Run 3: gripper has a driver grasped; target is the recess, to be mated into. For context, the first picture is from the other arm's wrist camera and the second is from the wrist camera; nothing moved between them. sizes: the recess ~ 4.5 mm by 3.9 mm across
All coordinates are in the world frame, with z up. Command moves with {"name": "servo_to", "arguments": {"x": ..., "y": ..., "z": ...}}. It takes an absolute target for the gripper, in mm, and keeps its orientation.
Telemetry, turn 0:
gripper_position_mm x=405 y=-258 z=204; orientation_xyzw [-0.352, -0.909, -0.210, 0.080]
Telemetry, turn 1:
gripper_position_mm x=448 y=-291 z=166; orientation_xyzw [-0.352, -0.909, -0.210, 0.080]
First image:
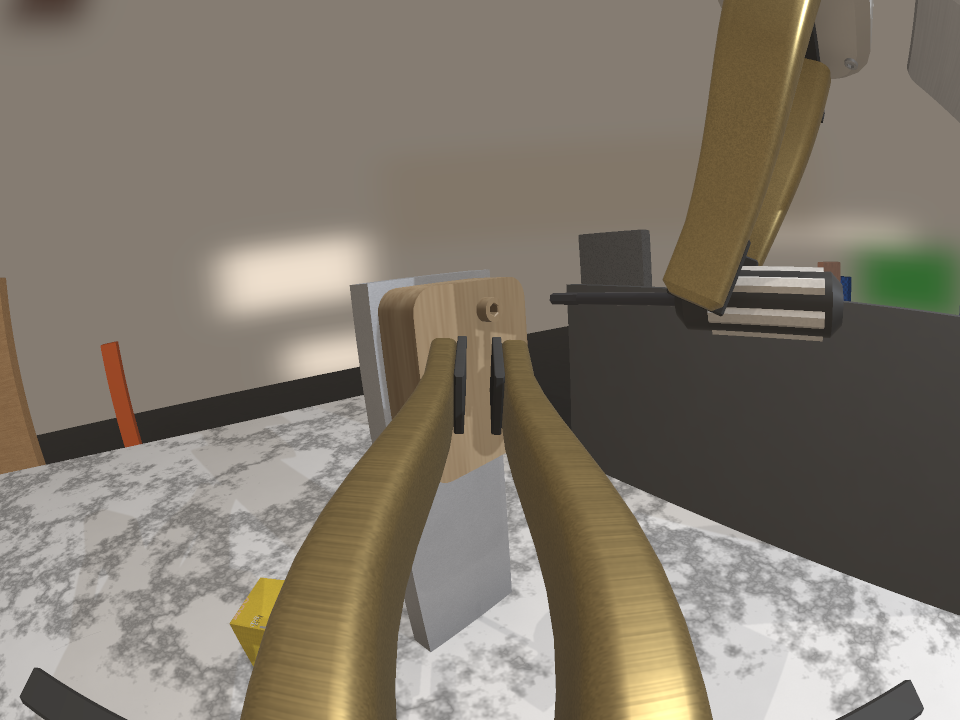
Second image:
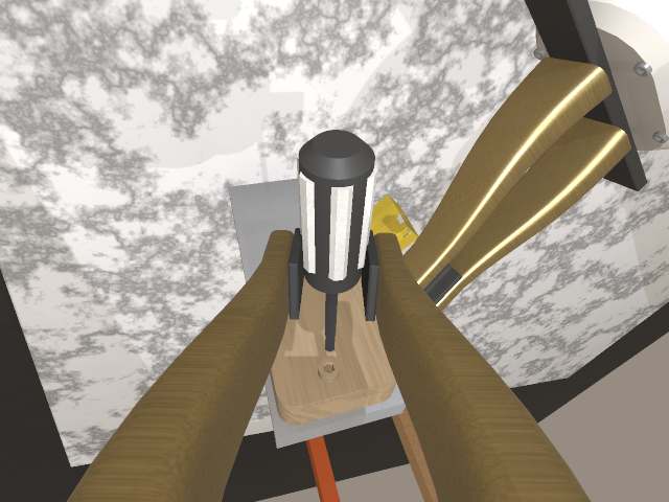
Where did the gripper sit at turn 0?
x=405 y=-258 z=204
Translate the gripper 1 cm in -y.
{"name": "servo_to", "arguments": {"x": 448, "y": -301, "z": 166}}
